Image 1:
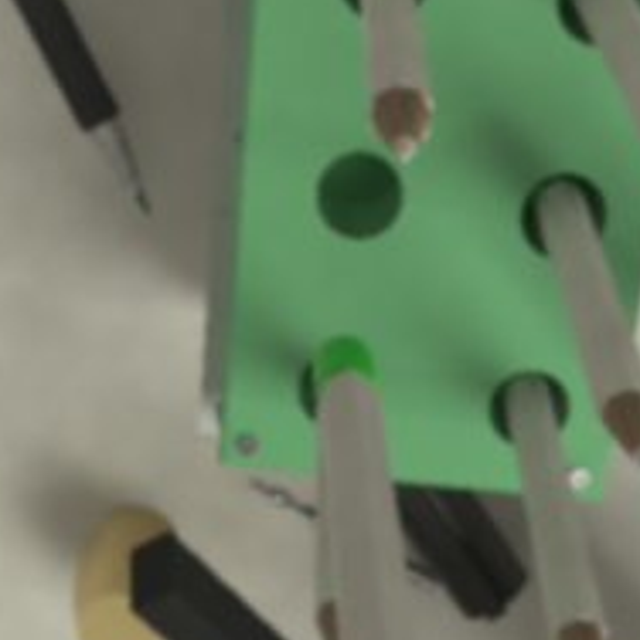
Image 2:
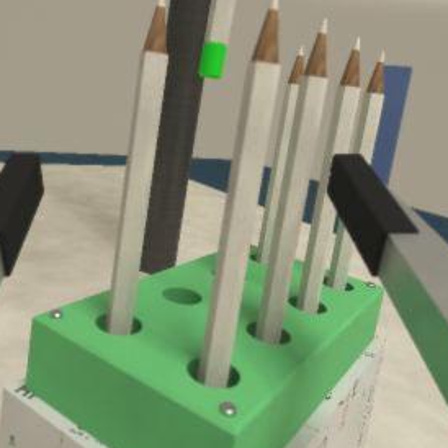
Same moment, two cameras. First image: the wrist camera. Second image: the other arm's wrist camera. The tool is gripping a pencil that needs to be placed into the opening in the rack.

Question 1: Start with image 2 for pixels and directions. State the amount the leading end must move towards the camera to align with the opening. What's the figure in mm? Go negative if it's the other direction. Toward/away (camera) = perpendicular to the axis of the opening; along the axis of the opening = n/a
3.7
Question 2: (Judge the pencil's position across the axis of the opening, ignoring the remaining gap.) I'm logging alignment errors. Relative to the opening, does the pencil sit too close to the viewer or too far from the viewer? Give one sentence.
It sits too far from the viewer.
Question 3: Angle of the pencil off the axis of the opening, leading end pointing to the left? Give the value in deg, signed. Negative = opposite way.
2
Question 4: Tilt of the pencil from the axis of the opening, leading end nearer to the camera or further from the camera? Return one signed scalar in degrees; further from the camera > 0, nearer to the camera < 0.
2
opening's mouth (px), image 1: (359, 196)
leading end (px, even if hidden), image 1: (343, 362)
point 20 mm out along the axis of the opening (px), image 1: (361, 231)
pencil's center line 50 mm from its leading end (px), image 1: (363, 526)
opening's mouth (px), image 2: (182, 295)
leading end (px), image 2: (209, 77)
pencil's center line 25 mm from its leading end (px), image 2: (221, 9)
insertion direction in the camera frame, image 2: [-0.14, 0.98, 0.15]
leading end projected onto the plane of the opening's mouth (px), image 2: (177, 291)
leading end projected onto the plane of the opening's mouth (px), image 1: (340, 182)
